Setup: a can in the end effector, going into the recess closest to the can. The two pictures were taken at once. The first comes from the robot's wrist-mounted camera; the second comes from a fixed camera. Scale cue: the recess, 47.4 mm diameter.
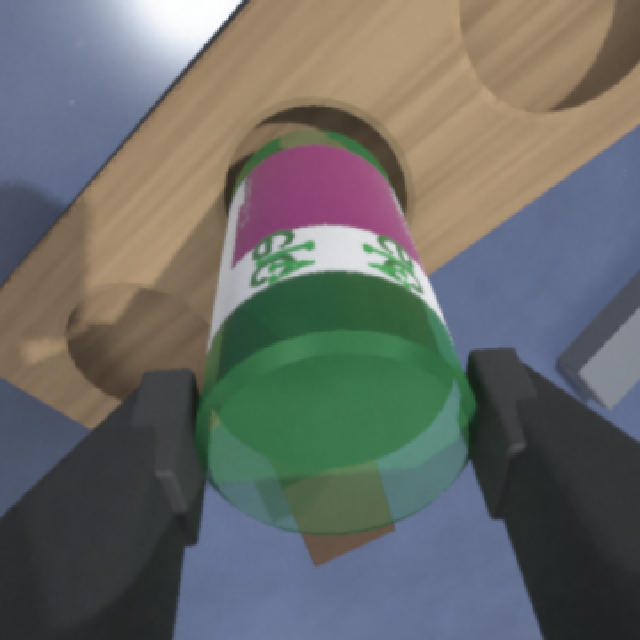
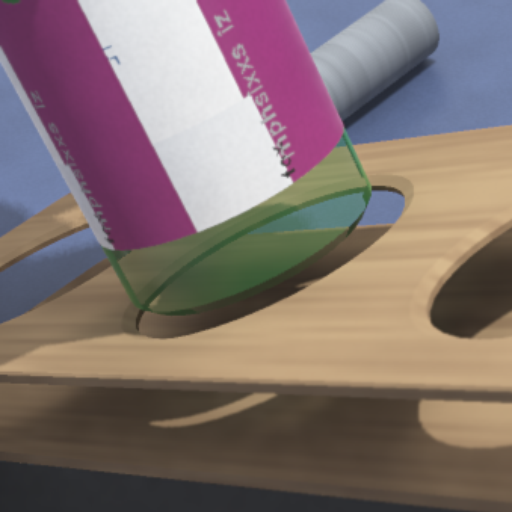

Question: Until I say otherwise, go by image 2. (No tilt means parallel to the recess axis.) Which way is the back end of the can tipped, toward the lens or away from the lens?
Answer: Toward the lens
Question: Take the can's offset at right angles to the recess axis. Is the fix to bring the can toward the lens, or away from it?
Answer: Toward the lens, 0.8 mm.
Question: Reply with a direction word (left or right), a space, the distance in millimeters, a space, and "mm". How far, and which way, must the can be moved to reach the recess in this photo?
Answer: right 1.4 mm
